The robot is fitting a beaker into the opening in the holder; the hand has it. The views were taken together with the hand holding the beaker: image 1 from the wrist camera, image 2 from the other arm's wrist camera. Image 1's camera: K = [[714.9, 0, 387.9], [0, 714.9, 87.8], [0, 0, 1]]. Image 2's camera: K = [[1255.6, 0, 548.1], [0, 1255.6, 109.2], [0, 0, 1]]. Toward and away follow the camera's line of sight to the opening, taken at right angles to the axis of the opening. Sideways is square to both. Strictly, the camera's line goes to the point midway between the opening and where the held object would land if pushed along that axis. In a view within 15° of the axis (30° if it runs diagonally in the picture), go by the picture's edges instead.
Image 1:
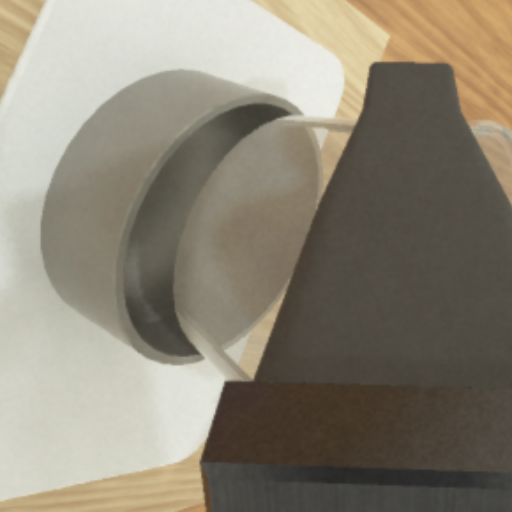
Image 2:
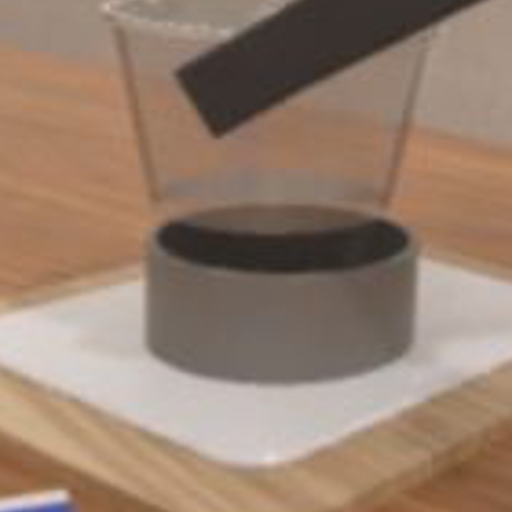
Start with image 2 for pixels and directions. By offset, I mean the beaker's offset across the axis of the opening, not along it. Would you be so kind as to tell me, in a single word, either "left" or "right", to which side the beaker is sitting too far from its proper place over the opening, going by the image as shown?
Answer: left
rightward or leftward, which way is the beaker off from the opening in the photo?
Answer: leftward
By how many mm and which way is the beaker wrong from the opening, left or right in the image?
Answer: 3.3 mm left
